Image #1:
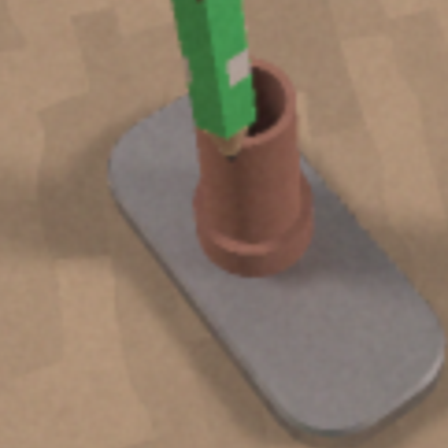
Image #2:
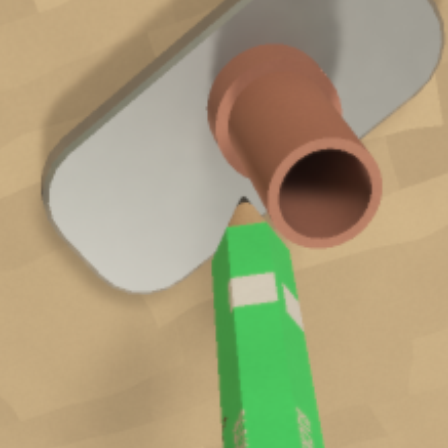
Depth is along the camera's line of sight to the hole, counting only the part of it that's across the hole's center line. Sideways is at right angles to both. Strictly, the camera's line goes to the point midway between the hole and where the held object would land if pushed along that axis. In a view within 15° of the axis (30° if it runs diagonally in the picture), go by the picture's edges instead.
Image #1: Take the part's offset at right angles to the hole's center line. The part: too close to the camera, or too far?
Too close
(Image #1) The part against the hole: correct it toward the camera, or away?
away
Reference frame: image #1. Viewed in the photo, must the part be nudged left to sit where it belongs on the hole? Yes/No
No
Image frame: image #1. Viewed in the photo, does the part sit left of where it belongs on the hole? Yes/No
Yes
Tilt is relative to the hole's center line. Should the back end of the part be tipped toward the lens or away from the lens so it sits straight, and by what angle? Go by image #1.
Away from the lens, 8°
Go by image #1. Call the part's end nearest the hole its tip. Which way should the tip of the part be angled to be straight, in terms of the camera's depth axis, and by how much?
Toward the camera, 8°
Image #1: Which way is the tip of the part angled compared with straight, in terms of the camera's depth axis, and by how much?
Away from the camera, 8°
